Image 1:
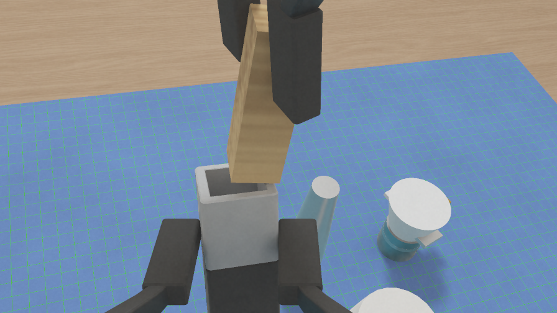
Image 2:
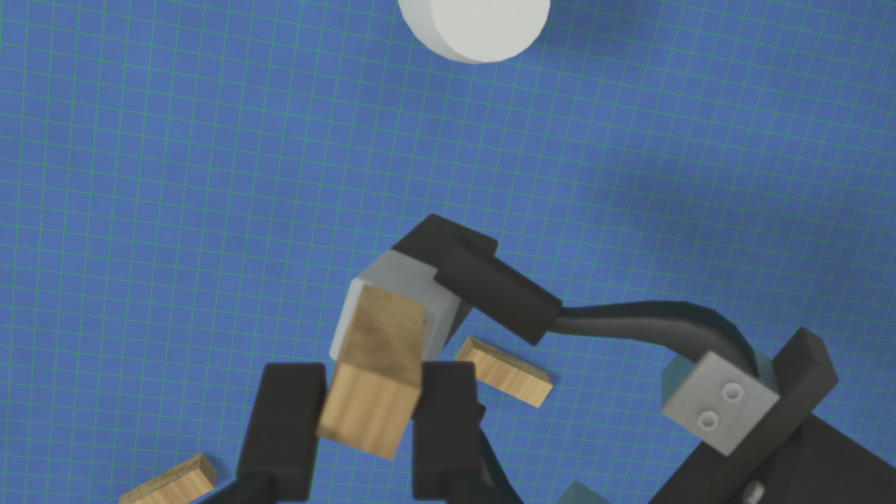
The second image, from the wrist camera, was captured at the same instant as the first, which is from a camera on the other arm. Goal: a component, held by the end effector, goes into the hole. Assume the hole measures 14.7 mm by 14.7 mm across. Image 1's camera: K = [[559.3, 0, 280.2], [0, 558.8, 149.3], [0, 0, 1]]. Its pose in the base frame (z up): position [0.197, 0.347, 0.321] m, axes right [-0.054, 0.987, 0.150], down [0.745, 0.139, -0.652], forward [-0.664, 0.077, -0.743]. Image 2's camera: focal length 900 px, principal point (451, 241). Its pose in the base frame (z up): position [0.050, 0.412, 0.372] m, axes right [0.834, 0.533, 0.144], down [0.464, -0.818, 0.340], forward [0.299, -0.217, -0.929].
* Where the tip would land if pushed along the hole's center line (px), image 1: (252, 176)

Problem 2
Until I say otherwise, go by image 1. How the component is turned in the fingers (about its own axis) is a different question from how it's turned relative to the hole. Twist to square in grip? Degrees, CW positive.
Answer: -21°

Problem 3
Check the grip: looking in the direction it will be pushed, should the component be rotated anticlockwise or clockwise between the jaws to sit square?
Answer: It should be rotated anticlockwise between the jaws.
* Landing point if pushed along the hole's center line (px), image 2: (388, 316)
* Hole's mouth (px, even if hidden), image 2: (382, 337)

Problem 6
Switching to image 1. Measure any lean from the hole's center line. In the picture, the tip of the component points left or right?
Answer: left

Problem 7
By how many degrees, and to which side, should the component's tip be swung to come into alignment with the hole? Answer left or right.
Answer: 10 degrees, right

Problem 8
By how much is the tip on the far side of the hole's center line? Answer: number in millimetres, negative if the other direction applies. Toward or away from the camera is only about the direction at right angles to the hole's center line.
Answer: 0.9
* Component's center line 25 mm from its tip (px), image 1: (268, 89)
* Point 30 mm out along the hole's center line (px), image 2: (325, 399)
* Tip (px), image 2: (383, 321)
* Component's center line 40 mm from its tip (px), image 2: (369, 403)
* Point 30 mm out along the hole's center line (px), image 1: (229, 73)

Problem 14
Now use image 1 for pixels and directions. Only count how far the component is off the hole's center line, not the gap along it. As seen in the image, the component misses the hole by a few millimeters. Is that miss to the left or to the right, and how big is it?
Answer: To the right, 4.9 mm

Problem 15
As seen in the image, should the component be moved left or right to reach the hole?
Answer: Left
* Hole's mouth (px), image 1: (234, 179)

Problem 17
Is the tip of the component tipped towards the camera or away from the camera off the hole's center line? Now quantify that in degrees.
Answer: Away, 14°
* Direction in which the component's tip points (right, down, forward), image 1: [-0.18, 0.76, 0.62]
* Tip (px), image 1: (252, 166)

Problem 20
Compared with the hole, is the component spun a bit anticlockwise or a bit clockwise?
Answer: clockwise

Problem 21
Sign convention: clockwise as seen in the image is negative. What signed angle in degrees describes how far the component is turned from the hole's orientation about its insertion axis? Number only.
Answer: -2

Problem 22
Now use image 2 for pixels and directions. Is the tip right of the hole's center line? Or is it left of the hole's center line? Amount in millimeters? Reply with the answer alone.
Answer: Right, 1.4 mm

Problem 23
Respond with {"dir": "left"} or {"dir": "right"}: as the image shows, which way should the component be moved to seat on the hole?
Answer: {"dir": "left"}
